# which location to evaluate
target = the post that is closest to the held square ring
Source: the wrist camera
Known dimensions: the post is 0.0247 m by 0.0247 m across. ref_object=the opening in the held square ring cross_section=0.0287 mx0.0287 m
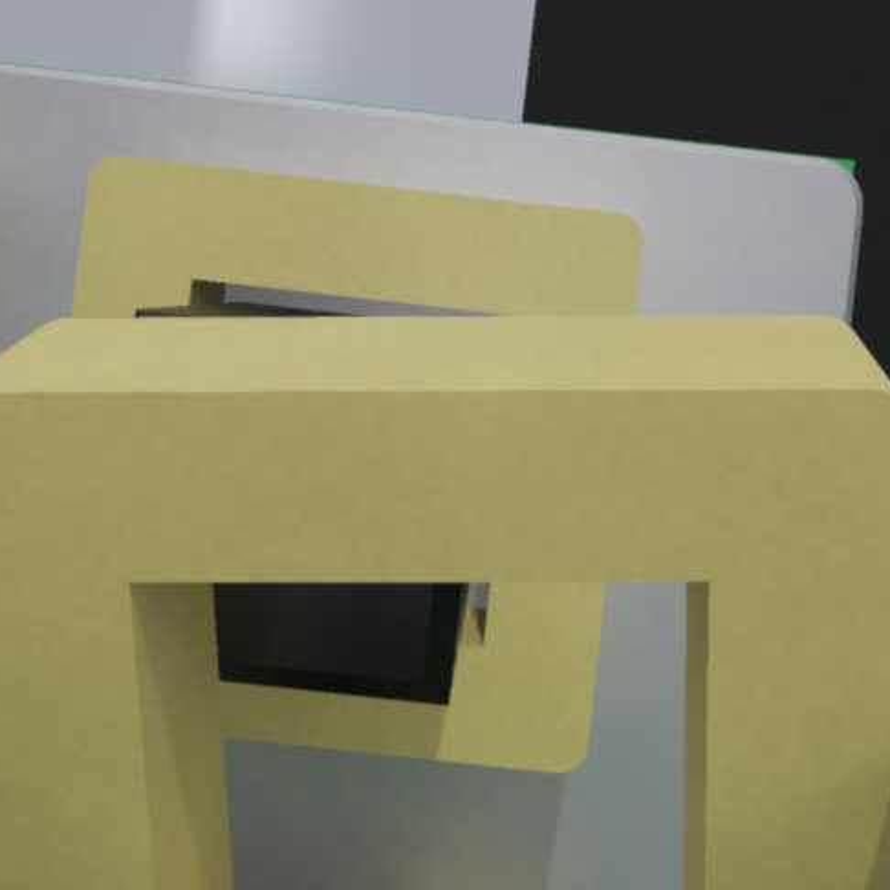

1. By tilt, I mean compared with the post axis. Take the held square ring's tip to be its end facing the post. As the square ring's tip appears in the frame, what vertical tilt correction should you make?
Tip tilted down
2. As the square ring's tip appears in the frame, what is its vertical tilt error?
Tip tilted up
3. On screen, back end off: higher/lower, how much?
Lower, 13.9°
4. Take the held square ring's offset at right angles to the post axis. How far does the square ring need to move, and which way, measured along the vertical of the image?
10 mm toward the top
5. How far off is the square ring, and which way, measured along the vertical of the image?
10 mm toward the bottom
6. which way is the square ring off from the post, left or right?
right
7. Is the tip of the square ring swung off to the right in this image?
Yes.
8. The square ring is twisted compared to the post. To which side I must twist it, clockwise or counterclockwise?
Clockwise
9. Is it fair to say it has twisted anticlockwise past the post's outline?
Yes
